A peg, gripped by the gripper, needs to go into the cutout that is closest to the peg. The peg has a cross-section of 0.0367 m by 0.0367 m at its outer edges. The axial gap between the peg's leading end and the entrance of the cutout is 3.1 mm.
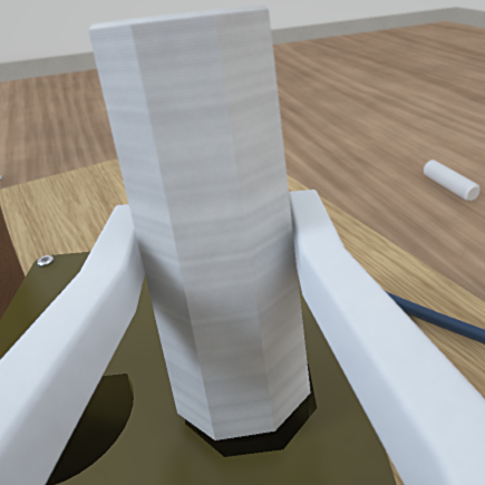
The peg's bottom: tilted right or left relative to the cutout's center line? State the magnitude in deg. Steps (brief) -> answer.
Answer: Bottom at (244, 385)
50 mm back along its center line: (218, 229)
If it were straight, that would be at (229, 243)
The difference has a component of 10.2 px left
At about 4.07 px/mm, that's 10.2 / 4.07 = 2.5 mm
Its top leans asin(2.5 / 50) = 3° that way, so its bottom points right
=> 3° right
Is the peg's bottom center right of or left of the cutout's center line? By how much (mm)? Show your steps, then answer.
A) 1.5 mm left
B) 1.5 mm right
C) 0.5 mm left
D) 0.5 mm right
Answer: Bottom at (244, 385), cutout at (250, 392)
Gap along the axis ≈ 3.1 mm
Pushed straight in, it lands at (245, 392)
Its miss has a component of 5.2 px left
Scale that way ≈ 3.43 px/mm
Offset = 5.2 / 3.43 = 1.5 mm
=> A
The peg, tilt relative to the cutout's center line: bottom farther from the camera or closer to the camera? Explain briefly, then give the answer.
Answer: If it were straight, the peg would be seen about 39° from end-on
It's seen about 48° from end-on
Its top leans 48 - 39 = 9° farther from the camera, so its bottom points closer to the camera
=> Closer
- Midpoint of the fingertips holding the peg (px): (219, 218)
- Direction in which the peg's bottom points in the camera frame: [0.11, 0.94, 0.33]
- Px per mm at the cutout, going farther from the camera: 2.9
